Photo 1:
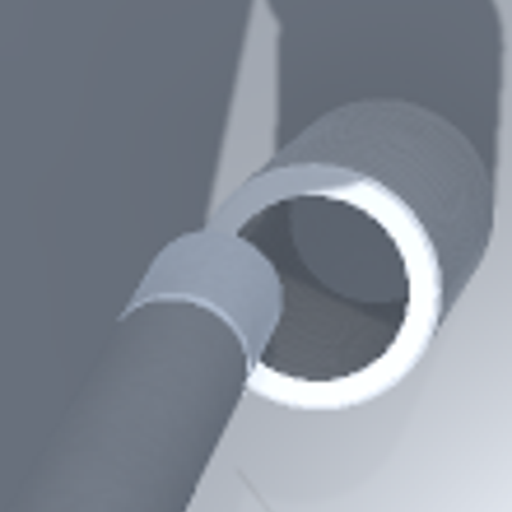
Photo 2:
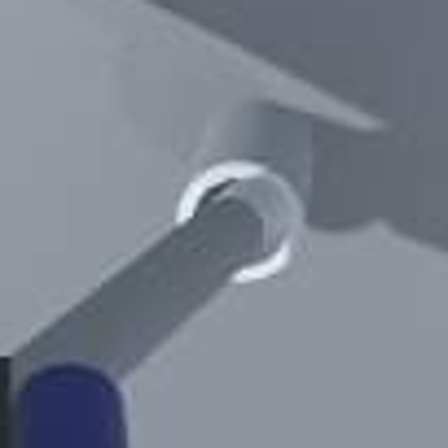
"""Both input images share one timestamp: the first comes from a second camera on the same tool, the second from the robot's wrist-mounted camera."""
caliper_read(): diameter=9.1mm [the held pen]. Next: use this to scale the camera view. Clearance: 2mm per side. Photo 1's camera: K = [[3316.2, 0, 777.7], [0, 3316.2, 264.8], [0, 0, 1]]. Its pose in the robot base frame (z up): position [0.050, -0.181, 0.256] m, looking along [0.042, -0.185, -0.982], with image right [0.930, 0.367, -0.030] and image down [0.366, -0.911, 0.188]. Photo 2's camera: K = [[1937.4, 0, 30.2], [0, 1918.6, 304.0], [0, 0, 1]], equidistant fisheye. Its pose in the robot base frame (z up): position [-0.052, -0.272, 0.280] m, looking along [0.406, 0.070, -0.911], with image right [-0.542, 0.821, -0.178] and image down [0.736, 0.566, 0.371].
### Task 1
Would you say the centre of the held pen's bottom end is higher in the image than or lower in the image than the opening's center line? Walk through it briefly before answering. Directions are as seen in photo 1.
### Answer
Leading end at (218, 287), opening at (314, 288)
Gap along the axis ≈ 7.2 mm
Pushed straight in, it lands at (238, 267)
Its miss has a component of 21.0 px up in the image
Scale that way ≈ 14.25 px/mm
Offset = 21.0 / 14.25 = 1.5 mm
Answer: Higher
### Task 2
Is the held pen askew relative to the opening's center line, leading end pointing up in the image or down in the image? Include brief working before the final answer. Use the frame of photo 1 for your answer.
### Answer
Leading end at (218, 287)
30 mm back along its center line: (106, 493)
If it were straight, that would be at (117, 388)
The difference has a component of 108.6 px down in the image
At about 16.72 px/mm, that's 108.6 / 16.72 = 6.5 mm
Its back end leans asin(6.5 / 30) = 13° that way, so its leading end points up in the image
Answer: Up
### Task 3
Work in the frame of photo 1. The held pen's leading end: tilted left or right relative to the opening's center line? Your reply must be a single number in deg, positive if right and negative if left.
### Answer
+2
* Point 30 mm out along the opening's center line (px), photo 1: (231, 386)
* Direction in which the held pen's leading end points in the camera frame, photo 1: [0.06, -0.40, 0.92]
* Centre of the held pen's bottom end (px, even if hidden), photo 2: (256, 208)
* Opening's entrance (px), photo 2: (240, 223)
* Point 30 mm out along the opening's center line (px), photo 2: (221, 305)
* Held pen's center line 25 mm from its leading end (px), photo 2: (200, 256)
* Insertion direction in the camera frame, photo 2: [0.18, -0.37, 0.91]
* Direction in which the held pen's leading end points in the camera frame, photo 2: [0.38, -0.28, 0.88]
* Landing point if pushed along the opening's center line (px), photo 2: (260, 191)
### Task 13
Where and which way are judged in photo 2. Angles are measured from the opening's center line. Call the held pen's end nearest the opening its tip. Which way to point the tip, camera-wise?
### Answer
Toward the camera.
